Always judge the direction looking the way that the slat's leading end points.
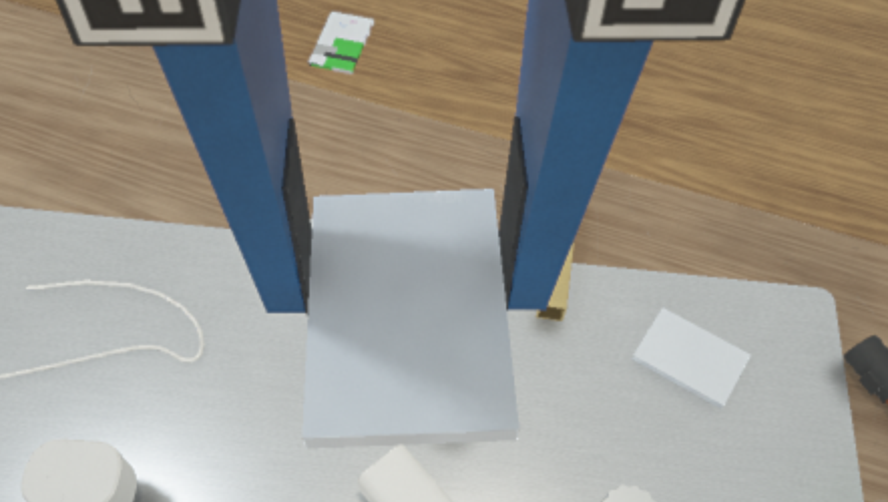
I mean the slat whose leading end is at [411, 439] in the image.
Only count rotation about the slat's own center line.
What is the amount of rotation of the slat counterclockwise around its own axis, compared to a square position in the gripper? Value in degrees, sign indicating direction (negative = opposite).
-2

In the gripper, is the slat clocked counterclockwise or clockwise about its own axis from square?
clockwise

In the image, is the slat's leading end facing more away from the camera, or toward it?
toward
